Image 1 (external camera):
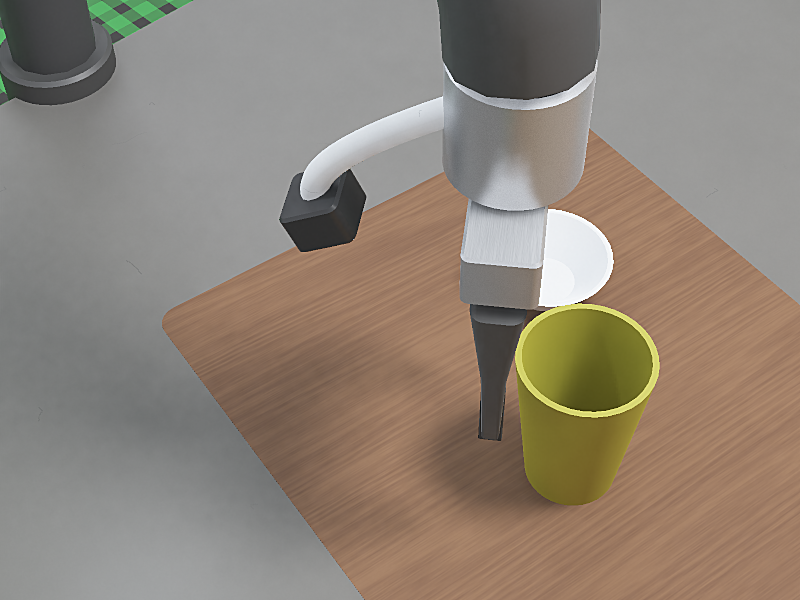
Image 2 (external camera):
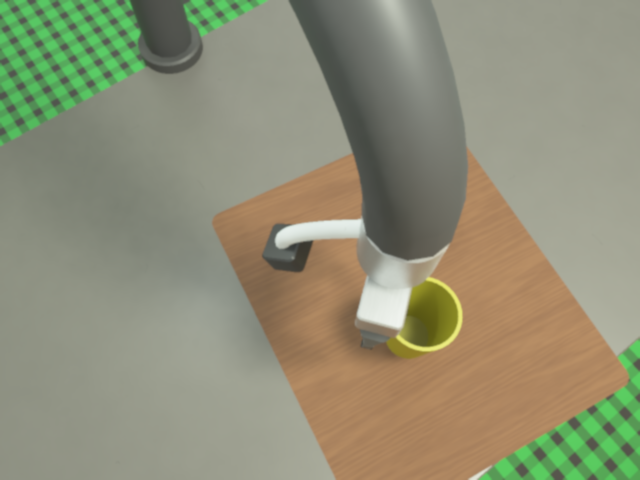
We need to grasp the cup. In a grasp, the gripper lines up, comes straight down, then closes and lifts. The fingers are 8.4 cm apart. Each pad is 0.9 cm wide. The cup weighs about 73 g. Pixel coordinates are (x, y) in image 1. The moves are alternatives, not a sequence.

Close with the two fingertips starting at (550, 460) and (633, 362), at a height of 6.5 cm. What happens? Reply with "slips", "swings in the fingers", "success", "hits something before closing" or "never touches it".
success

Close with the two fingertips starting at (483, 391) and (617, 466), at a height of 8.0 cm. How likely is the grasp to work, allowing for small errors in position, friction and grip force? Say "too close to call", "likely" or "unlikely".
unlikely

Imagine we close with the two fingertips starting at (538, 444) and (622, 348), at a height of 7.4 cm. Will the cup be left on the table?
No.

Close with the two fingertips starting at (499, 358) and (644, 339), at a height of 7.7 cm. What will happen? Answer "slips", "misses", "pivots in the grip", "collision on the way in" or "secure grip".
slips

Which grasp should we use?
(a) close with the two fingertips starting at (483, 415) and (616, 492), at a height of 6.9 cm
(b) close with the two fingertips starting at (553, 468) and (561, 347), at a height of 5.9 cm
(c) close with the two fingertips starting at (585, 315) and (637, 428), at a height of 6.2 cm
(b)
